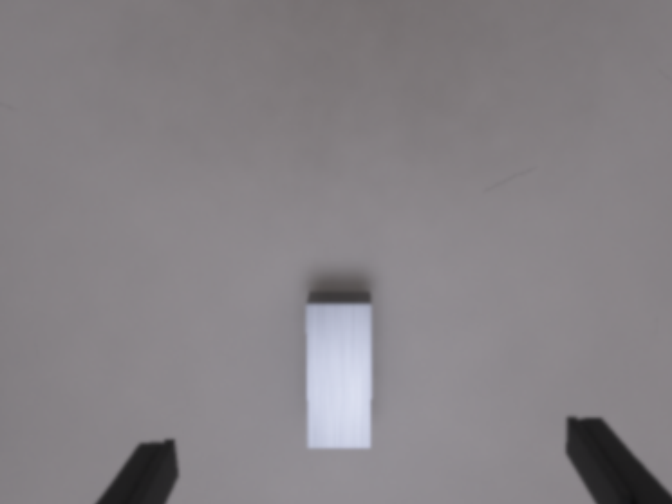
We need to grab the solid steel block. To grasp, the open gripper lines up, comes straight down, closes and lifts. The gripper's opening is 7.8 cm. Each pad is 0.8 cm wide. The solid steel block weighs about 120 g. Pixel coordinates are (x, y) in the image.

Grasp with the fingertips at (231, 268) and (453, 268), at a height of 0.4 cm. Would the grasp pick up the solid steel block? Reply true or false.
false
